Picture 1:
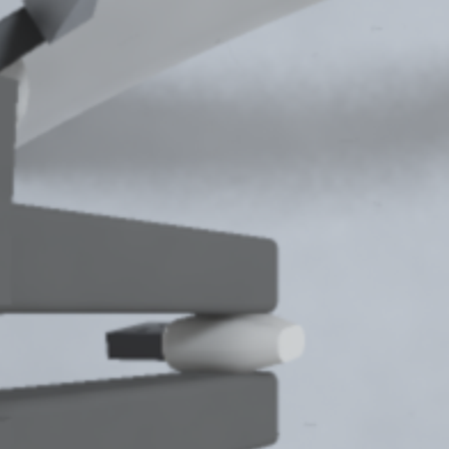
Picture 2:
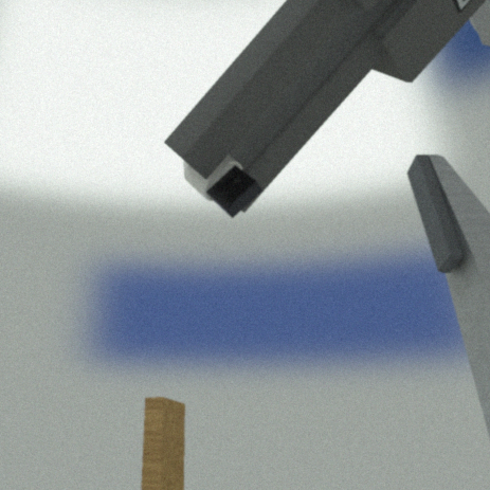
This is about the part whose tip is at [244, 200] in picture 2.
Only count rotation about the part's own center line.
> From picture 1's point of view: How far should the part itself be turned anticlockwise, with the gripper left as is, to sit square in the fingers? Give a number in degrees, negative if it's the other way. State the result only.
-8
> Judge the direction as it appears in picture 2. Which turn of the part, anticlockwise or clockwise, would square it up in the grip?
anticlockwise
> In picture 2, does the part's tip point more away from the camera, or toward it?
toward
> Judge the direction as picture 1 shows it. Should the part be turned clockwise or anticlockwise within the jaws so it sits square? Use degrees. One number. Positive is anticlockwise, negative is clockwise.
-8
